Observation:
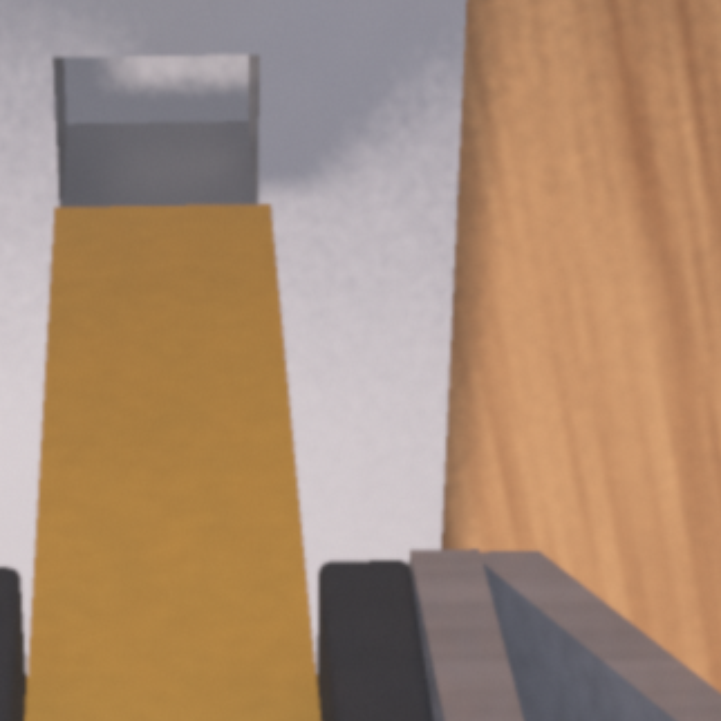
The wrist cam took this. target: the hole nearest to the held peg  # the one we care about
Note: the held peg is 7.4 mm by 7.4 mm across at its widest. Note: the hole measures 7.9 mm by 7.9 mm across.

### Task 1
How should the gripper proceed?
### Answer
It's lined up and straight, so guide it straight in.
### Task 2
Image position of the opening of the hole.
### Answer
(158, 153)
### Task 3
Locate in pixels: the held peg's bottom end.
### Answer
(164, 298)
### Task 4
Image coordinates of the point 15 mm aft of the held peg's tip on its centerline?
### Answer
(168, 515)
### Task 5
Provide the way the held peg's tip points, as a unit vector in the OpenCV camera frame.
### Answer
[-0.03, -0.58, 0.82]
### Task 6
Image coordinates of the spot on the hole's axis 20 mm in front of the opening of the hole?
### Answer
(162, 396)
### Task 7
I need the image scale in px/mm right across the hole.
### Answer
25.7
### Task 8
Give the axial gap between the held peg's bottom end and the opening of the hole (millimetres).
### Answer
13 mm
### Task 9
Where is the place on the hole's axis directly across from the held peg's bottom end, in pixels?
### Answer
(161, 301)
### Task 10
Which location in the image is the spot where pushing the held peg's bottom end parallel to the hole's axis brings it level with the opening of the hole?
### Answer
(161, 150)
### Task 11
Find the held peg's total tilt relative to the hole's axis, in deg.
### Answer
0 degrees
